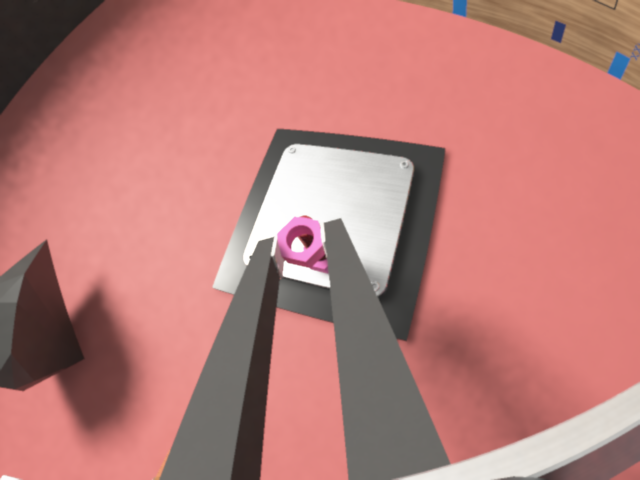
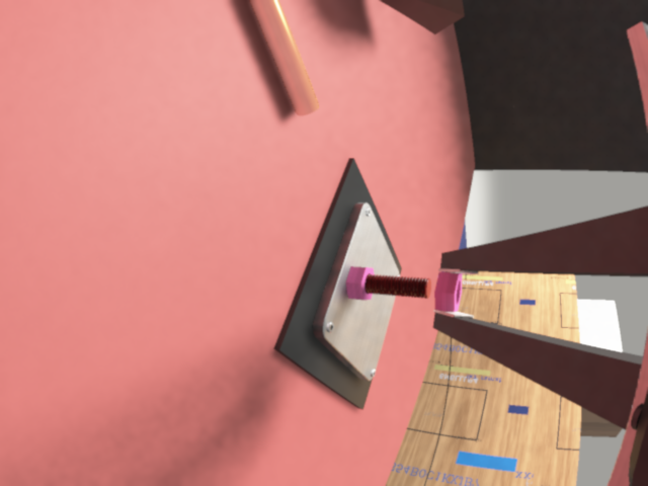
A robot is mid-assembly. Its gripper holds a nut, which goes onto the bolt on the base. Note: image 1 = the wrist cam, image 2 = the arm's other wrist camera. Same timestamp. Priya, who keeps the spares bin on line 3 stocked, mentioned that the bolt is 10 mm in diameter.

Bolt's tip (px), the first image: (303, 225)
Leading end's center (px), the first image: (305, 246)
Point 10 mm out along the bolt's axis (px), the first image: (296, 214)
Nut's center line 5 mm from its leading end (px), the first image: (302, 241)
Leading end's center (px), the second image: (439, 290)
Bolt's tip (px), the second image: (429, 288)
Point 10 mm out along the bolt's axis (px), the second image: (449, 289)
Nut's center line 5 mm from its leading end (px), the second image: (450, 291)
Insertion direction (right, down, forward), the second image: [-0.87, -0.03, 0.49]
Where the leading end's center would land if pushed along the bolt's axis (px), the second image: (422, 289)
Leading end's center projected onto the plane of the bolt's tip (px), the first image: (310, 253)

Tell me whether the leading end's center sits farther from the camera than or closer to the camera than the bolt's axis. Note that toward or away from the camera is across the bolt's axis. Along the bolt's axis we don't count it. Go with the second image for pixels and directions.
Closer

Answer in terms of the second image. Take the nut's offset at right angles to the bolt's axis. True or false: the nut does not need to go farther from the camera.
False

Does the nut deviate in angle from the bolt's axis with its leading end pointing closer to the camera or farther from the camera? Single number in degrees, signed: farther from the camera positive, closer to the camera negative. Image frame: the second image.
1

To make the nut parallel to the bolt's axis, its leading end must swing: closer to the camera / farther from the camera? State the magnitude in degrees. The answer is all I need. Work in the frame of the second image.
1 deg closer

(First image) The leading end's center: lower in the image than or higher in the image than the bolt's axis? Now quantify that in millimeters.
12.7 mm lower

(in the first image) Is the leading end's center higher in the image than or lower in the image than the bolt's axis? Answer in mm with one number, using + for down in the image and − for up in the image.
12.7
